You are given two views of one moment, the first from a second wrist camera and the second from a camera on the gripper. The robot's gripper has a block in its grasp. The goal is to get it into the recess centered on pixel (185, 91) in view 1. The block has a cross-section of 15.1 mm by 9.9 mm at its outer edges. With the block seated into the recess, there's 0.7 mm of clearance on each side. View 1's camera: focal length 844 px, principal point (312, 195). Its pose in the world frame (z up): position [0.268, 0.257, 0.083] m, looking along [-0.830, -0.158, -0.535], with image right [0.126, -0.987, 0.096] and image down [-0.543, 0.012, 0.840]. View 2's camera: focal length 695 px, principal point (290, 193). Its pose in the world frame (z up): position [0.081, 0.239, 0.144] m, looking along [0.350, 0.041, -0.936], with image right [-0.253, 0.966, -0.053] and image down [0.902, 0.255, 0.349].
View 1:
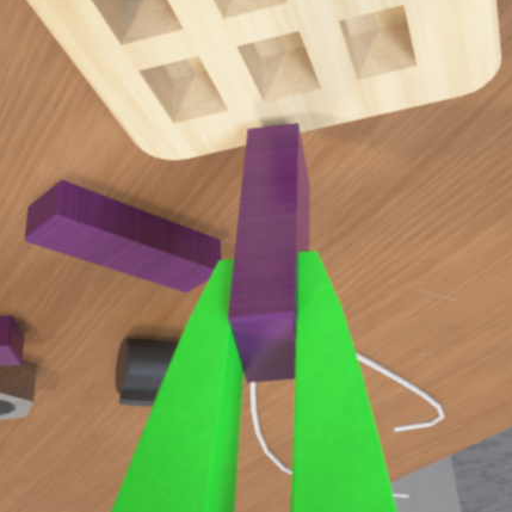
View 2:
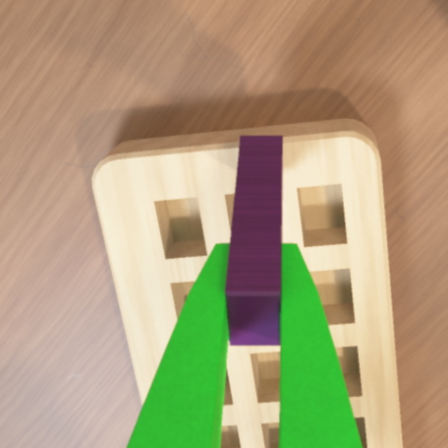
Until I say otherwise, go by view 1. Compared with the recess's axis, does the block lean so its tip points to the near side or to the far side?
Far side
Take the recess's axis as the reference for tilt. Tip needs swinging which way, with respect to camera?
Toward the camera.
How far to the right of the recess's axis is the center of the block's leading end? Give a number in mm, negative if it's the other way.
17.1
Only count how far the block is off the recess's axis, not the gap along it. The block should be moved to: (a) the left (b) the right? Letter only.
a
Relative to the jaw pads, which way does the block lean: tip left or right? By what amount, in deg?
0°
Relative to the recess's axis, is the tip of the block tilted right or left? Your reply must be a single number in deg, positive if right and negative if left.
6
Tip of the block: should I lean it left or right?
Left.
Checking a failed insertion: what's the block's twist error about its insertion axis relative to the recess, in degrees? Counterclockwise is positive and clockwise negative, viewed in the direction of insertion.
-7°
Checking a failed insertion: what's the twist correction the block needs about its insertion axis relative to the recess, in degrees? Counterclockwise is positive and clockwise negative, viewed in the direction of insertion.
7°
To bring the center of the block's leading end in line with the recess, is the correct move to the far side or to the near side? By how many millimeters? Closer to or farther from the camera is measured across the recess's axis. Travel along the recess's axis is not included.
13.8 mm to the near side
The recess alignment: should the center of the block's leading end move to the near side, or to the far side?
Near side
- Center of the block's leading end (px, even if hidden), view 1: (279, 155)
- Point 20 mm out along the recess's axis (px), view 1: (187, 181)
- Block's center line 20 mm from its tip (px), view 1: (276, 222)
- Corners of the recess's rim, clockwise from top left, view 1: (138, 70), (198, 55), (229, 110), (173, 123)
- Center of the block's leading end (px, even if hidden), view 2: (262, 160)
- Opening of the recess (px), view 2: (322, 216)
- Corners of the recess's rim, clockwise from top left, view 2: (296, 187), (341, 183), (347, 243), (303, 247)
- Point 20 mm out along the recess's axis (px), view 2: (321, 249)
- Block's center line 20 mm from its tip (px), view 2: (259, 215)
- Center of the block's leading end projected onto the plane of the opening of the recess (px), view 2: (264, 152)
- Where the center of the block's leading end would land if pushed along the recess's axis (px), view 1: (277, 131)
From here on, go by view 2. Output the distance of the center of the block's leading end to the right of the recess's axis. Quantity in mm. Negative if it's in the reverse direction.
-16.5
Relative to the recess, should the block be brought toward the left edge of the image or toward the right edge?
It should be brought toward the right edge.
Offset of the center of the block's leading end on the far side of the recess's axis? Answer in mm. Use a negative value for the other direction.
-14.5
